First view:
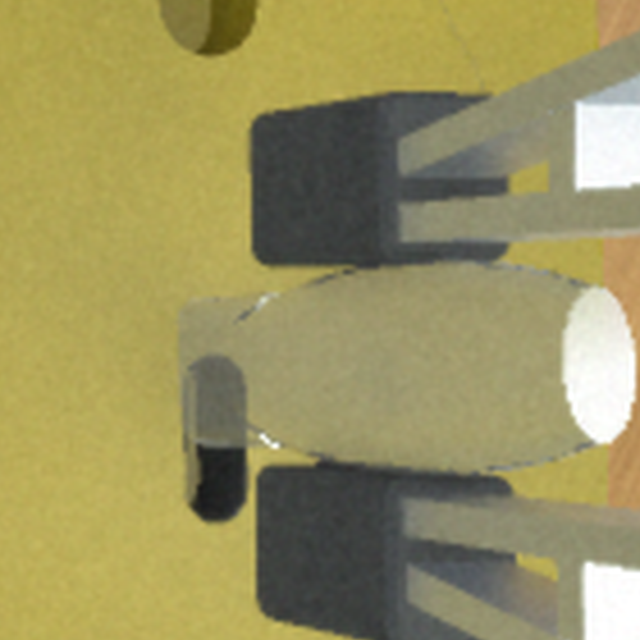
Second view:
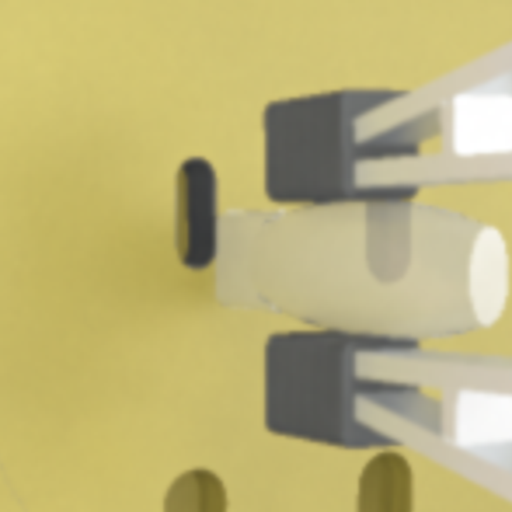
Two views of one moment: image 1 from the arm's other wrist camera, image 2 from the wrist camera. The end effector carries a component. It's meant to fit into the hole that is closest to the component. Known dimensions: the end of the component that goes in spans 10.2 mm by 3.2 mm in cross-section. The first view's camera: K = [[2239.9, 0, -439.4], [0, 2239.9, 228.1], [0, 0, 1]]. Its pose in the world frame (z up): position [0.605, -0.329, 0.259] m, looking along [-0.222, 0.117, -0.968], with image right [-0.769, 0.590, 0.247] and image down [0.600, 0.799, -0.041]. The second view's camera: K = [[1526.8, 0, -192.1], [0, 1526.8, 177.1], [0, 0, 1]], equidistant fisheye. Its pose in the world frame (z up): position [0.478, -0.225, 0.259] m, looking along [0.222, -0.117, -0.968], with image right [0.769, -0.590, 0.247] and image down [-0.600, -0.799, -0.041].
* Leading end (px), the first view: (198, 371)
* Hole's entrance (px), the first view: (215, 438)
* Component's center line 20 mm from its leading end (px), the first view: (359, 368)
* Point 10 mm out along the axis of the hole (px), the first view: (295, 446)
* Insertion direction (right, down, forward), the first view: [-0.25, 0.04, 0.97]
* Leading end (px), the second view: (227, 258)
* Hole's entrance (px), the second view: (197, 213)
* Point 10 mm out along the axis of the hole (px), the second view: (244, 211)
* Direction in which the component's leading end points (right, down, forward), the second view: [-0.28, 0.01, 0.96]
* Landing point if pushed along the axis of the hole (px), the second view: (217, 258)
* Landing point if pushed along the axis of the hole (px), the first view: (182, 370)
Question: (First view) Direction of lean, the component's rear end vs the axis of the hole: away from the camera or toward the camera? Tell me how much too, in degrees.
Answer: 2° toward
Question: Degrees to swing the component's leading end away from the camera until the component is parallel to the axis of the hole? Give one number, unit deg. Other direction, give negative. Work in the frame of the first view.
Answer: -2
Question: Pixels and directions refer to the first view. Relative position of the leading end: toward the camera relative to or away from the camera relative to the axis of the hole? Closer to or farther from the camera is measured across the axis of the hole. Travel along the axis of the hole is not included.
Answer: Toward
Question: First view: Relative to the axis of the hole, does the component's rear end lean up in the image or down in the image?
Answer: Up
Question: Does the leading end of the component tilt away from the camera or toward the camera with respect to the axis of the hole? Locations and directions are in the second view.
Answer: Toward
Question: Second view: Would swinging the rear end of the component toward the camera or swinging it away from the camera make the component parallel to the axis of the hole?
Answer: Toward
